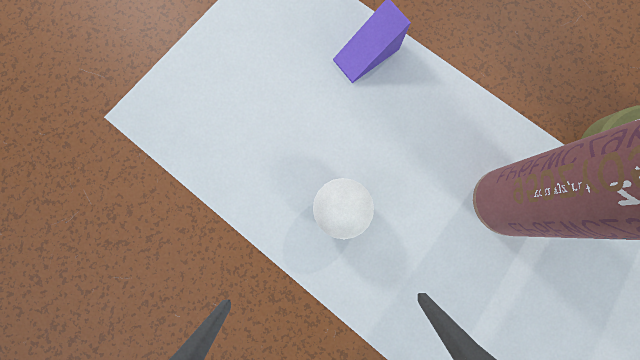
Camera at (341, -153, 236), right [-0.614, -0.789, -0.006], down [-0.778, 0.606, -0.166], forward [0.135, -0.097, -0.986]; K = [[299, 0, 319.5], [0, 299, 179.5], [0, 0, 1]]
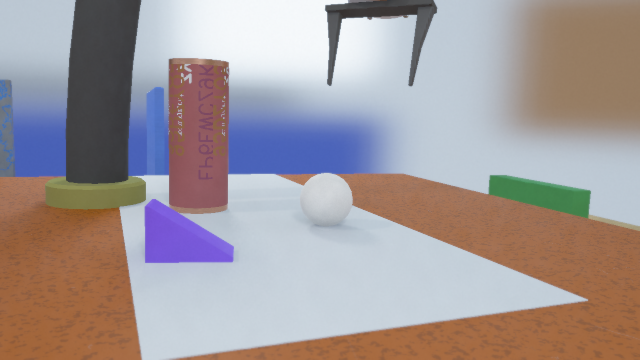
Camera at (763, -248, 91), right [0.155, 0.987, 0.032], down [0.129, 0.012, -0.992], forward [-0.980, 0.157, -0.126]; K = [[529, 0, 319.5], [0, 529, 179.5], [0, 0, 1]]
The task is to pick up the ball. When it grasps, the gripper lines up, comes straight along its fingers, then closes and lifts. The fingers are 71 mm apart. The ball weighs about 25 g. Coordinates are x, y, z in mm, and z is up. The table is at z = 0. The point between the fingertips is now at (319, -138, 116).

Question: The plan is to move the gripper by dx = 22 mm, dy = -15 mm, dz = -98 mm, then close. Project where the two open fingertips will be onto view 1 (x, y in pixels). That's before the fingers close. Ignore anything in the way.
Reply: (271, 231) and (370, 228)

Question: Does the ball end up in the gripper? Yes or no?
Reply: No
